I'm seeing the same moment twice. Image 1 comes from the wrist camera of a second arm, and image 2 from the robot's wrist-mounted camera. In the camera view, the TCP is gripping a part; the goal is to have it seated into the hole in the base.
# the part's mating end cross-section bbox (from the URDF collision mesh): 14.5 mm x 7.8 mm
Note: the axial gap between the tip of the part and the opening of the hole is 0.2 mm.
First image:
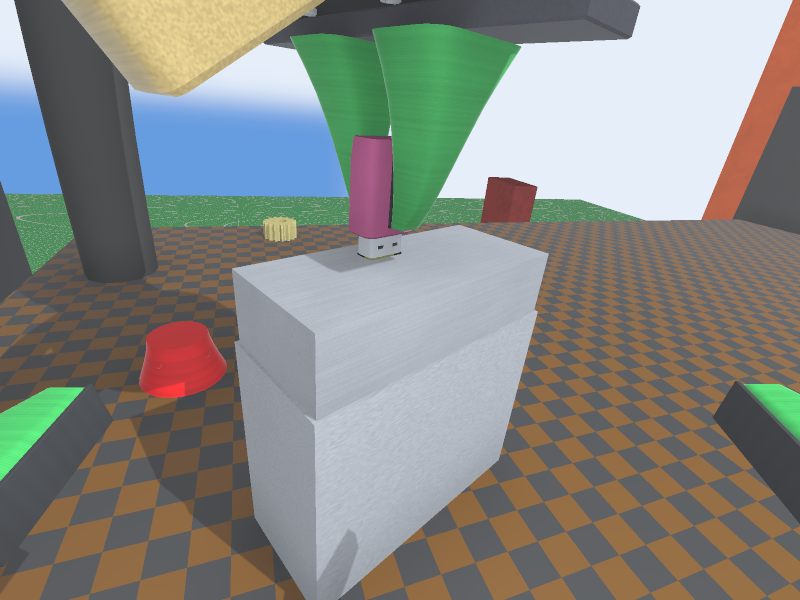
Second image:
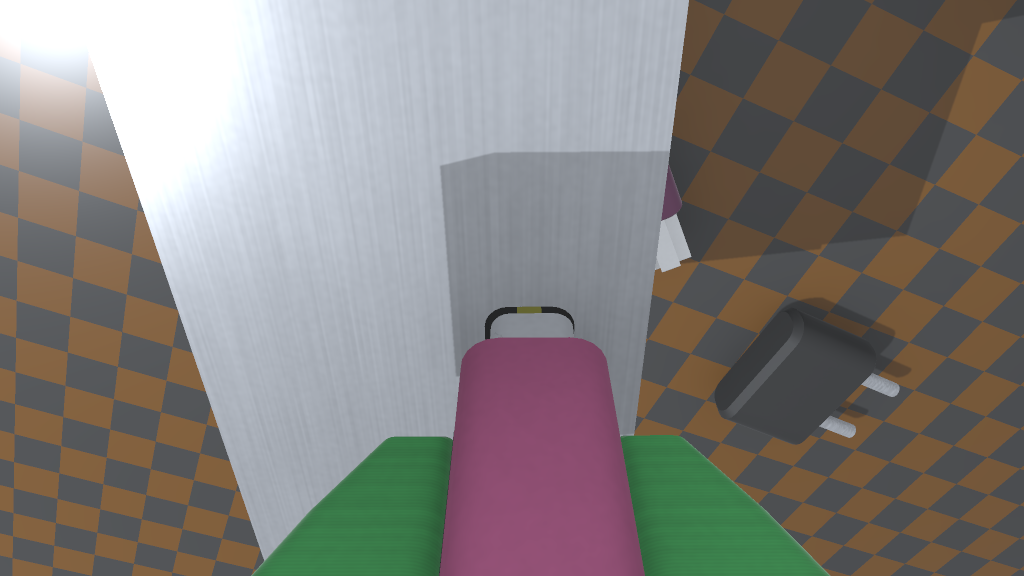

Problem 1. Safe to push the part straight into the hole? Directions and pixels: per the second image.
Yes. It's lined up and straight, so guide it straight in.
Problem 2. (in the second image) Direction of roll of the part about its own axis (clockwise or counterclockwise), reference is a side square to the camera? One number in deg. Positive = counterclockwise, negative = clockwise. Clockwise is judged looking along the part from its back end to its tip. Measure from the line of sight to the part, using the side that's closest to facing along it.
-2
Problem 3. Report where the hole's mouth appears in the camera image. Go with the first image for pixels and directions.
[379, 253]
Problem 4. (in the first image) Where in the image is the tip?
[379, 252]
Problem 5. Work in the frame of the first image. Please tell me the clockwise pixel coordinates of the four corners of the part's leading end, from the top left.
[355, 252], [387, 245], [402, 252], [370, 259]
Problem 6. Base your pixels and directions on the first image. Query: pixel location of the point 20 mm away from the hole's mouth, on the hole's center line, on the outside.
[383, 194]
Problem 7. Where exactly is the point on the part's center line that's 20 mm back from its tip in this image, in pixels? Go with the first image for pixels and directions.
[383, 193]
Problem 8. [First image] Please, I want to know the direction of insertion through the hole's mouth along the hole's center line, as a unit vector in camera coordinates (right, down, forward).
[-0.08, 0.90, 0.43]
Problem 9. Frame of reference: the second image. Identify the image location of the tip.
[531, 371]
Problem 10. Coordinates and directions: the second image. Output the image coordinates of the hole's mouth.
[529, 369]
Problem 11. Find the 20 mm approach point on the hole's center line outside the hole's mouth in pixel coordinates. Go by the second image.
[534, 543]
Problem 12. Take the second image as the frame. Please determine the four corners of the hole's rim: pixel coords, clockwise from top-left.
[483, 306], [575, 306], [569, 424], [488, 424]
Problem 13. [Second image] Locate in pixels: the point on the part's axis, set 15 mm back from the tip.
[535, 492]
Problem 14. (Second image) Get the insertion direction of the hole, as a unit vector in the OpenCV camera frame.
[0.00, -0.55, 0.83]
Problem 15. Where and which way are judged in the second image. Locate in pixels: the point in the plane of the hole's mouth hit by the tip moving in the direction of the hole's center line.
[531, 370]
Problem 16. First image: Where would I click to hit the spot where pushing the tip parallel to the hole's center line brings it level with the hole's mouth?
[379, 252]
